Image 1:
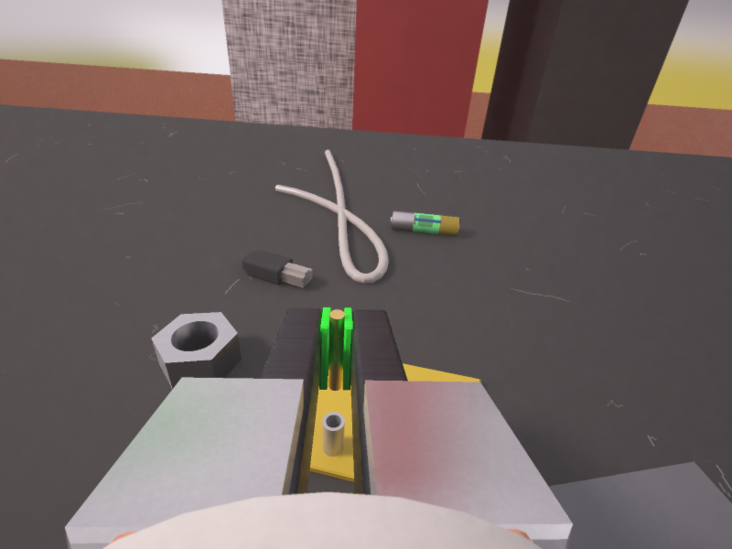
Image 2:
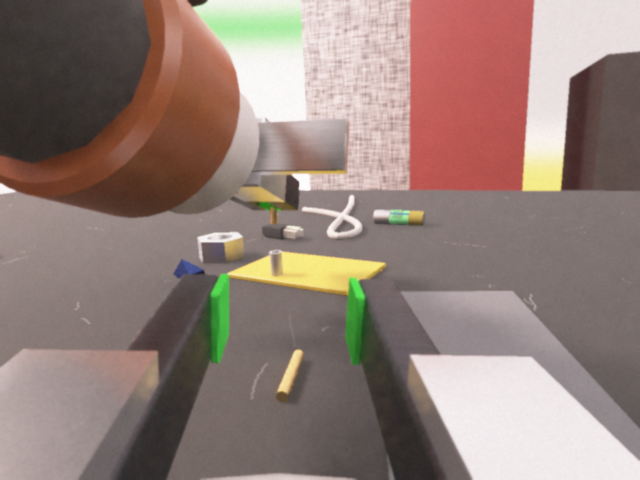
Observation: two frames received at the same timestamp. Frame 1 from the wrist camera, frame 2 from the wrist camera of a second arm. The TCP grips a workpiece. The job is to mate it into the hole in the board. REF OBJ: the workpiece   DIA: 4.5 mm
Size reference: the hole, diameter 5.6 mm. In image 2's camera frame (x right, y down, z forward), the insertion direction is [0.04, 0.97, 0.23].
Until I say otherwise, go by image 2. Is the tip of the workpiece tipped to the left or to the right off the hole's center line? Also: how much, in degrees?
0 degrees
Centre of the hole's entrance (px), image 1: [333, 421]
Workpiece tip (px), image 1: [335, 385]
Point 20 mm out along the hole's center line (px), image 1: [334, 383]
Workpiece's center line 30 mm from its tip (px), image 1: [337, 317]
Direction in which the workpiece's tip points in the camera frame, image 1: [-0.06, 0.83, 0.55]
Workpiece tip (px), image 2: [274, 223]
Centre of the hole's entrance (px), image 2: [275, 252]
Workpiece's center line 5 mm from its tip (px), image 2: [273, 215]
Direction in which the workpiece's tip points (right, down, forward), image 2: [0.03, 0.97, 0.23]
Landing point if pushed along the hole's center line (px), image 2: [276, 252]
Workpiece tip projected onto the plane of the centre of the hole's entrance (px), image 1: [334, 421]
